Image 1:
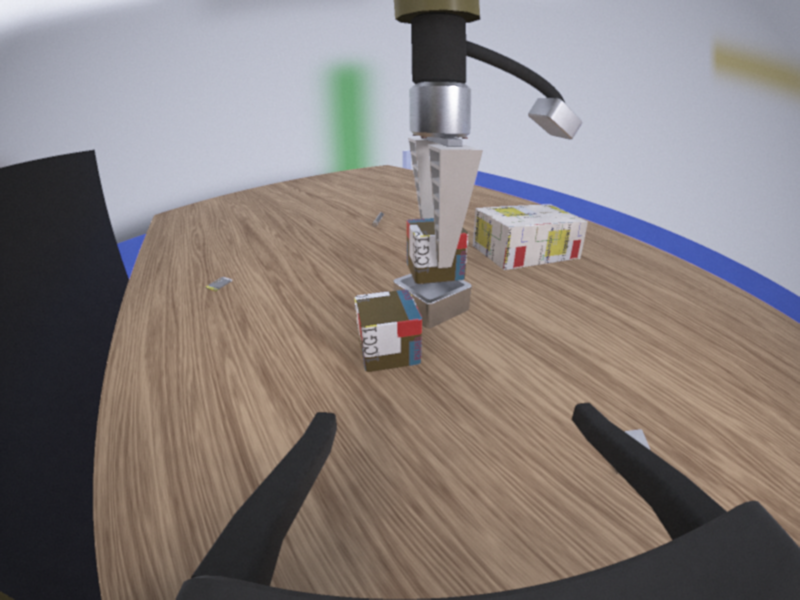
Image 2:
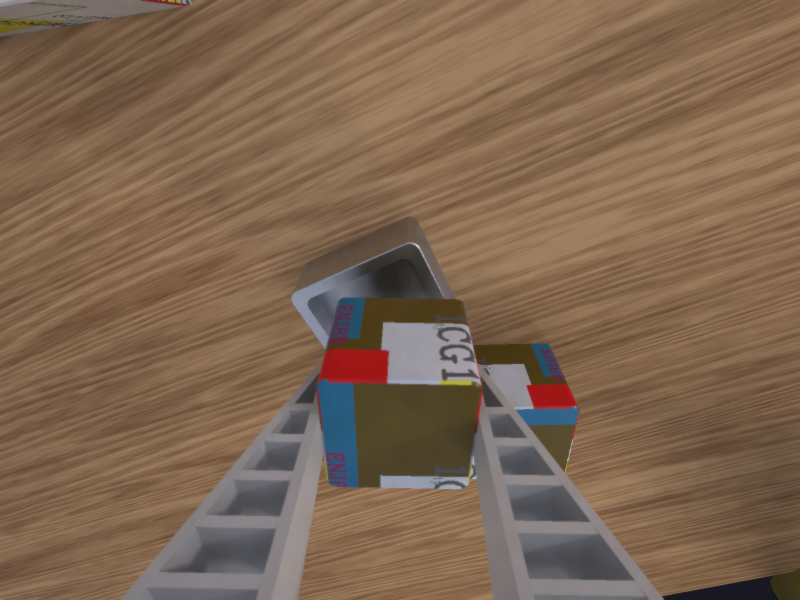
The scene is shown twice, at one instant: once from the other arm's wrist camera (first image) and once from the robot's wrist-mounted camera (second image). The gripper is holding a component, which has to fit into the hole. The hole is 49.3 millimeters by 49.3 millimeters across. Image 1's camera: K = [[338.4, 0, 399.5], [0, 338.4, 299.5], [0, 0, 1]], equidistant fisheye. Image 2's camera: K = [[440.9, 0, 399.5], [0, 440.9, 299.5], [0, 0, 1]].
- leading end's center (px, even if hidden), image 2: [400, 348]
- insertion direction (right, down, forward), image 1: [0.02, 0.85, 0.52]

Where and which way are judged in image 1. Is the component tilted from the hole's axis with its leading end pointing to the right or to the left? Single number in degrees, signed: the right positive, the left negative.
0
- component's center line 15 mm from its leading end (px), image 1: [435, 257]
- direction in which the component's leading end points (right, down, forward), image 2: [0.01, -0.52, 0.86]

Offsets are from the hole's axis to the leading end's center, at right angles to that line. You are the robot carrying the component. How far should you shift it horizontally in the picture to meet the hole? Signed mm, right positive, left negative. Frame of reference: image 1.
-2.0 mm

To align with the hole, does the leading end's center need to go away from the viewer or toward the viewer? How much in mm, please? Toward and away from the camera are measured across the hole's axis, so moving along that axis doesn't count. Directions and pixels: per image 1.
7.9 mm away

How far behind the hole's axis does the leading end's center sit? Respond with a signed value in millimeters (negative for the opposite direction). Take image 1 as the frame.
-7.9
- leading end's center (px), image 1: [434, 271]
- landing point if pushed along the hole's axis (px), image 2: [400, 324]
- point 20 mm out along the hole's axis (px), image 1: [432, 265]
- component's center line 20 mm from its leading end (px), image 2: [399, 382]
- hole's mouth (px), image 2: [381, 323]
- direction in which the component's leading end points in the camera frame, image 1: [0.02, 0.85, 0.52]

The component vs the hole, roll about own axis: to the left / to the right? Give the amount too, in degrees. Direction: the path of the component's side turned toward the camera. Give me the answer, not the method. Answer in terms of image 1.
27° left

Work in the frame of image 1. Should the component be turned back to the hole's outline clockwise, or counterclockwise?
counterclockwise
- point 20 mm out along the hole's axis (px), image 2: [379, 352]
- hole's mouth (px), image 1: [432, 282]
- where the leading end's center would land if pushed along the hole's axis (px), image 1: [434, 286]
